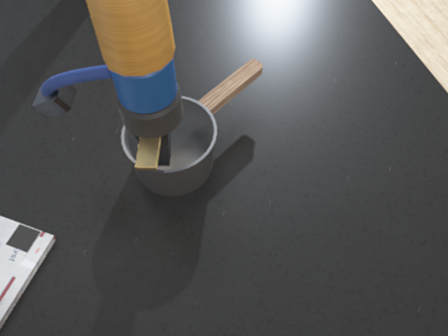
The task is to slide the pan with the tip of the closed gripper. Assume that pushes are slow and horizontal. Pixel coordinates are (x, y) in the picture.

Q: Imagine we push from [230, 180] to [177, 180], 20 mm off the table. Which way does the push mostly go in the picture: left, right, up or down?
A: left

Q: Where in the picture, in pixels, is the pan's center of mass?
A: [176, 146]

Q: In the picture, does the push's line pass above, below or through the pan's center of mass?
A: Below it

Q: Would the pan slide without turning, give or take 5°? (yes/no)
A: no
